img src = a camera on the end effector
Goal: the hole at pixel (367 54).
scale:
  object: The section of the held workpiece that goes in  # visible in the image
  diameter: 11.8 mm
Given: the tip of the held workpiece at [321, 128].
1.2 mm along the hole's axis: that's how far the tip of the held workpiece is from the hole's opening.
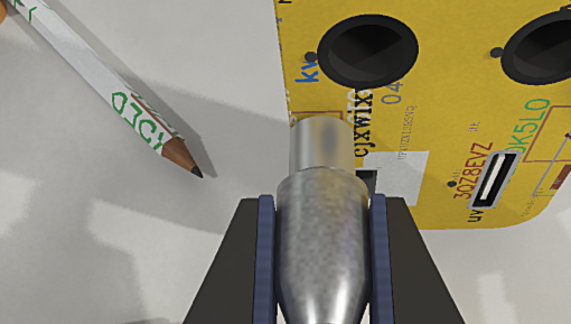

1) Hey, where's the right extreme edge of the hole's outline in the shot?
[406, 52]
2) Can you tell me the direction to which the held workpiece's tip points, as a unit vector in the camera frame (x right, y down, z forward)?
[-0.01, -0.89, 0.45]
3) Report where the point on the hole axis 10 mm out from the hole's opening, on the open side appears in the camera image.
[370, 104]
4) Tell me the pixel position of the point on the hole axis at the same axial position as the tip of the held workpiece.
[367, 60]
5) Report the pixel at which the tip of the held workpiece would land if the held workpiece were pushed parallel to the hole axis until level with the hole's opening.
[321, 123]
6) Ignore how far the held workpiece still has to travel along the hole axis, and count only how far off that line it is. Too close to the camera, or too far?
Too far.
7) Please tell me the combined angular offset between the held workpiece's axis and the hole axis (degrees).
0°
